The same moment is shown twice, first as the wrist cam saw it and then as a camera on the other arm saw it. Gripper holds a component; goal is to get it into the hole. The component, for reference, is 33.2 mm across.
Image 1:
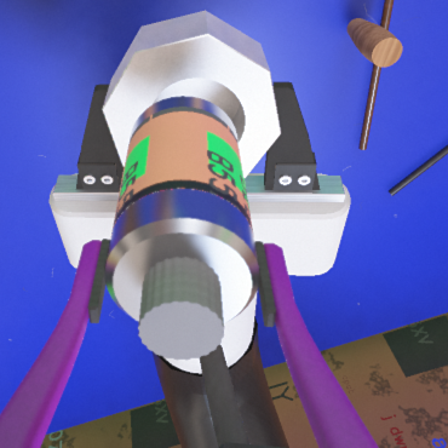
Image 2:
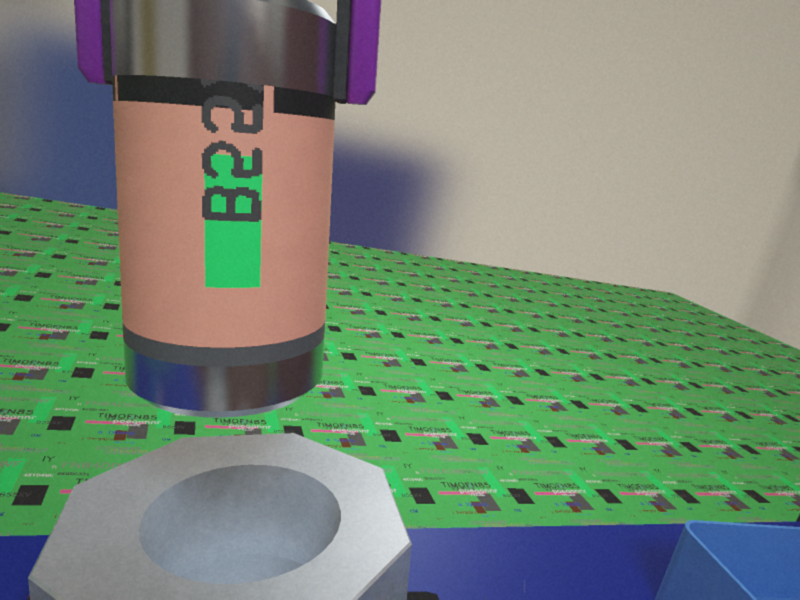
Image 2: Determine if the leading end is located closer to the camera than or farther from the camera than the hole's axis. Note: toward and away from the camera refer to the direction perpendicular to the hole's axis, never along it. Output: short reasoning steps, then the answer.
Image 2: leading end at (228, 380), hole at (244, 515)
Image 1: leading end at (183, 141), hole at (196, 123)
Let g be the gap along the axis, d the offset away from image 2's camera, and s the offset to the right in image 2
s ≈ -2.9 mm
In image 2 it looks 22.7 mm out along the axis: 0.83 g + 0.56 d + 0.01 s = 22.7
In image 1 it looks 5.6 mm out along the axis: 0.47 g - 0.86 d - 0.19 s = 5.6
Solving: g = 22.9 mm, d = 6.6 mm
=> Farther
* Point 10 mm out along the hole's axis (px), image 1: (197, 137)
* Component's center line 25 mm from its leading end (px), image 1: (182, 187)
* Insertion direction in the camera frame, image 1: [0.03, -0.52, 0.85]
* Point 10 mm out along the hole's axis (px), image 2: (244, 464)
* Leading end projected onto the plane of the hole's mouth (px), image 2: (227, 495)
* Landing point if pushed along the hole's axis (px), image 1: (183, 109)

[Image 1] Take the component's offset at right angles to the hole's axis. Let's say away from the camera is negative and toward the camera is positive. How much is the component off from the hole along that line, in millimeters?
+5.7 mm

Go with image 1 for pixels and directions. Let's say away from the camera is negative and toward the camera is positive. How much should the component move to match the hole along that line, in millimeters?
-5.7 mm
